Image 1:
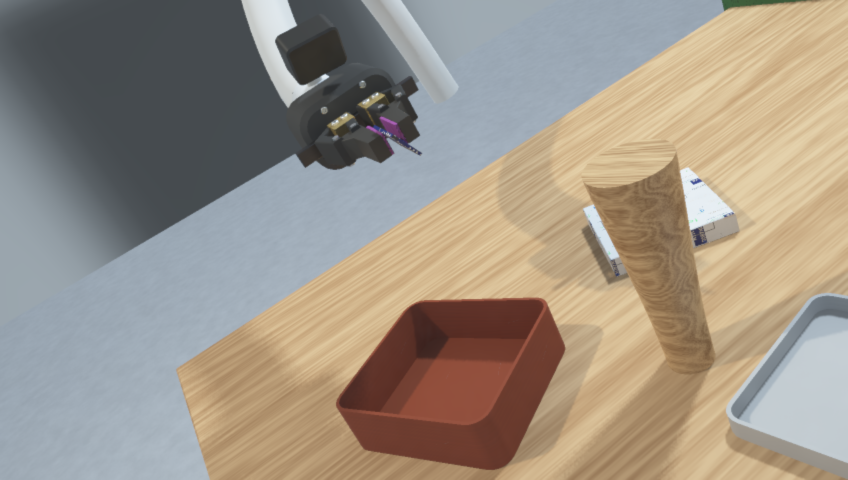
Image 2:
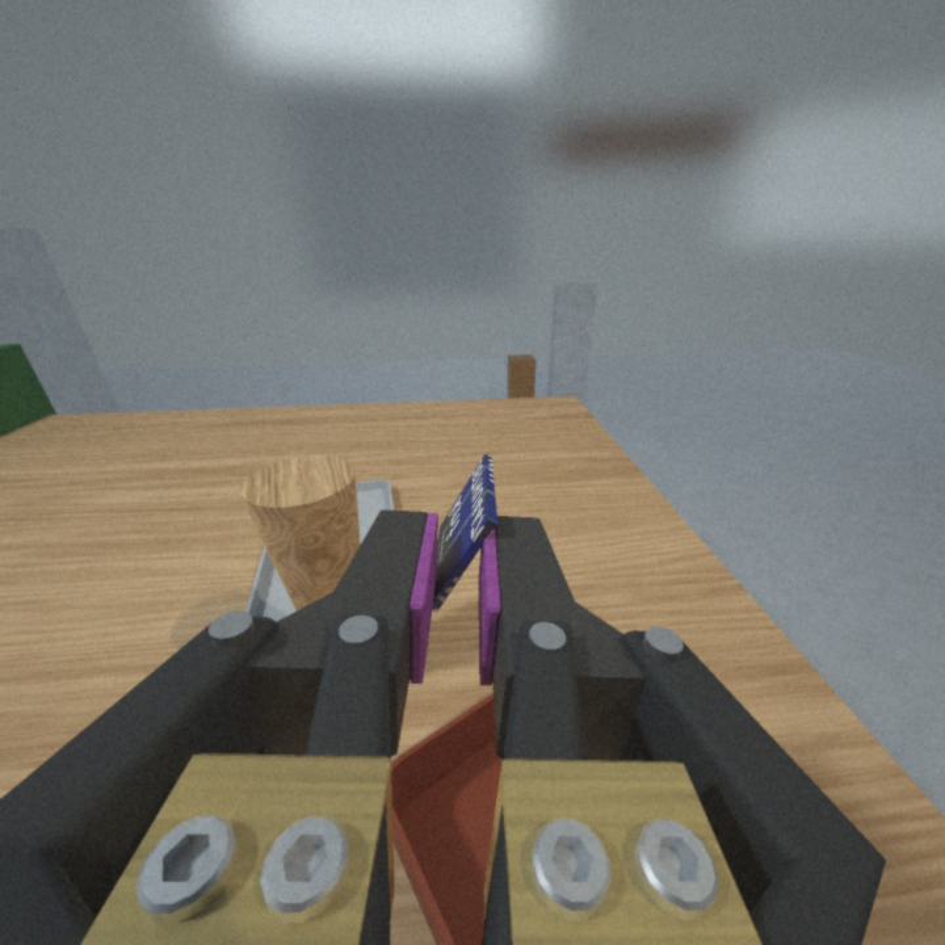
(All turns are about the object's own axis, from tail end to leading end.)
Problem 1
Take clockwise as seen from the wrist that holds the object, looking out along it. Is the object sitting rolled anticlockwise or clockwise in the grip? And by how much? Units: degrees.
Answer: 26° clockwise
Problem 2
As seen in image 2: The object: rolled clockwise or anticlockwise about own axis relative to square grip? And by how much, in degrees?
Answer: 26° clockwise
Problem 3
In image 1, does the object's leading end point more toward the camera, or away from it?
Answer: toward
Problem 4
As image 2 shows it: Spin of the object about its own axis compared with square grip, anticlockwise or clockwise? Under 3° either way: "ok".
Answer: clockwise
